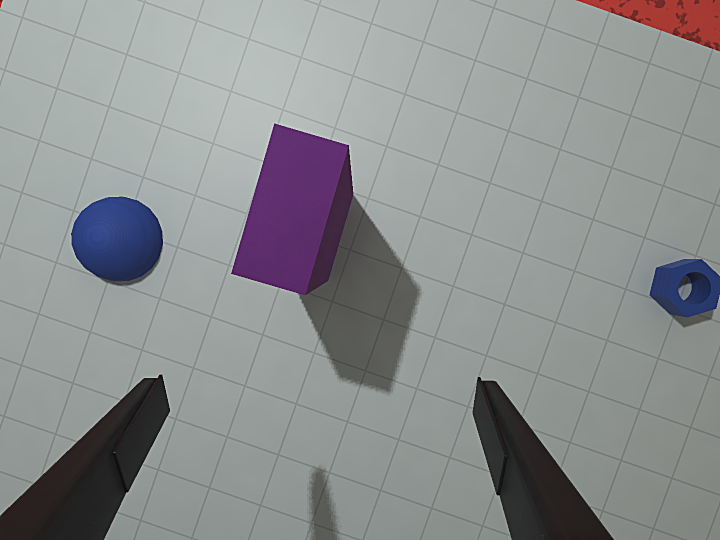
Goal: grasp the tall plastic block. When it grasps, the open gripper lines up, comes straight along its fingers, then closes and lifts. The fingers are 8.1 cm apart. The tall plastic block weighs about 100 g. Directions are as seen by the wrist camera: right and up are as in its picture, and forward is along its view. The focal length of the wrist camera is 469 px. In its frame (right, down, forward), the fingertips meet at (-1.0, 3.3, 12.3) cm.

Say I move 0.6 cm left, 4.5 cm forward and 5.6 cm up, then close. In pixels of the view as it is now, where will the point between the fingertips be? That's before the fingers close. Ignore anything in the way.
(315, 205)

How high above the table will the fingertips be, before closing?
7.6 cm

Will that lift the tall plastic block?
Yes

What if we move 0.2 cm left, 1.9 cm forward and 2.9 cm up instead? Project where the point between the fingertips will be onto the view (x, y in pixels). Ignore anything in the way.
(319, 283)

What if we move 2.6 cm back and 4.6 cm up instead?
(310, 206)
